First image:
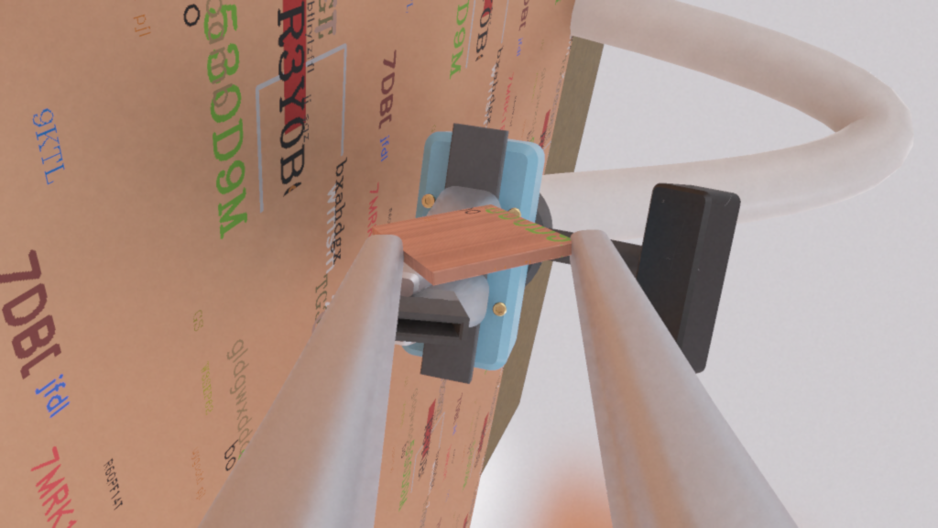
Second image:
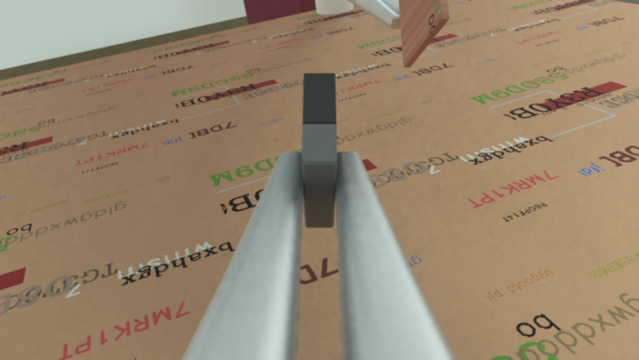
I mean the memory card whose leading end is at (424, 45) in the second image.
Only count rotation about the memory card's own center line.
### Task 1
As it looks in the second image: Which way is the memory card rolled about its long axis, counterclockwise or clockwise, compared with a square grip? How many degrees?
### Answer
clockwise, 3.6°
